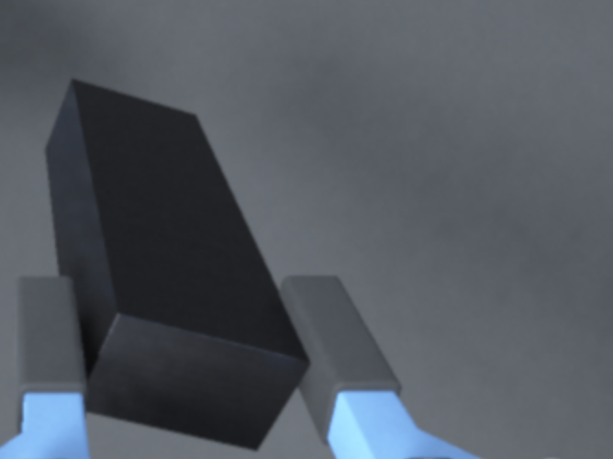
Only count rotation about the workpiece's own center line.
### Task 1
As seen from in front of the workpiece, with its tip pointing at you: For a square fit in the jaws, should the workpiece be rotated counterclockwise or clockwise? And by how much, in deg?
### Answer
clockwise, 17.3°
